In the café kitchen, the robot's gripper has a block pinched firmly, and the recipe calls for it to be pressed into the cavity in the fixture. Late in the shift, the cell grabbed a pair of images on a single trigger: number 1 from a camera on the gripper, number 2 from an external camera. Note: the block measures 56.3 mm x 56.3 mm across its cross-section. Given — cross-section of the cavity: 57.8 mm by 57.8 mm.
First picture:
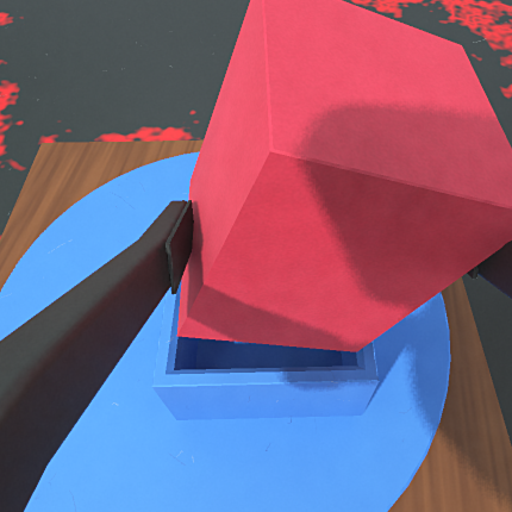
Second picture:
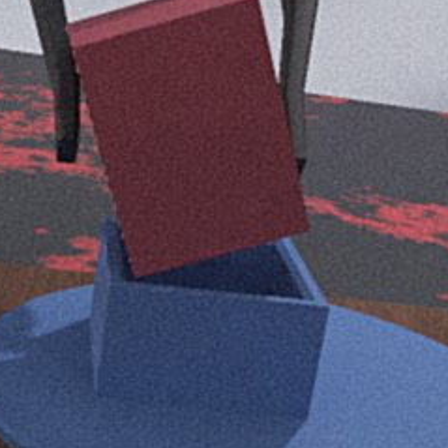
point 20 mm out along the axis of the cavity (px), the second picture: [215, 202]
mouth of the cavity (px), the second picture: [207, 258]

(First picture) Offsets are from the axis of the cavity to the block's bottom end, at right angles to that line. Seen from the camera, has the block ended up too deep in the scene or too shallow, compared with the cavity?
Too deep

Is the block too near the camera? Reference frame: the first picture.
No
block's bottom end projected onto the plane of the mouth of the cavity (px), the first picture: [270, 279]
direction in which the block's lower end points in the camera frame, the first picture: [-0.37, 0.56, 0.75]
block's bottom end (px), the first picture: [269, 263]

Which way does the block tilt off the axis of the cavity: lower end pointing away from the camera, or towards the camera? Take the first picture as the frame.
away
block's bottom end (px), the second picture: [208, 229]
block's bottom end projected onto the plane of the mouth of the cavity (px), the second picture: [203, 259]
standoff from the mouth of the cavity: 1.1 cm
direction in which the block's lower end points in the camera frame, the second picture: [0.28, 0.92, 0.29]
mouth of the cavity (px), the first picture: [266, 284]
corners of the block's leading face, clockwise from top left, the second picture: [119, 227], [273, 185], [310, 231], [135, 278]

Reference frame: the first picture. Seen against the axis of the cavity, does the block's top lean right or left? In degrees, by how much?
right, 21°

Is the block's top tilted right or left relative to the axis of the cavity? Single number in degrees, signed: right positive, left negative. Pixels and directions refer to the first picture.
21
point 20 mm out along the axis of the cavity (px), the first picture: [263, 252]
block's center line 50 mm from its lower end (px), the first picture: [337, 163]
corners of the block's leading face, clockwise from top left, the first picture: [189, 181], [334, 211], [356, 352], [176, 336]

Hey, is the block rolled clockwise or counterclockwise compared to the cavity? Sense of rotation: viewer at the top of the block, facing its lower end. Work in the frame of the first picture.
counterclockwise

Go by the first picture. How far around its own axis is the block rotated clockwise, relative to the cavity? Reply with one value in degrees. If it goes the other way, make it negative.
-2
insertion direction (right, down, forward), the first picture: [0.00, 0.60, 0.80]
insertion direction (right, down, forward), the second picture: [-0.09, 0.94, 0.32]

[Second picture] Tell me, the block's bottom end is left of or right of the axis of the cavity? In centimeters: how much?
left, 0.1 cm

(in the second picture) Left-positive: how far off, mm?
1 mm

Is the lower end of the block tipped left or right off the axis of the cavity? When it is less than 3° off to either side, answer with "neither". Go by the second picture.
right

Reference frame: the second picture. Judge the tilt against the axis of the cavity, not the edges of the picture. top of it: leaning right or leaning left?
left
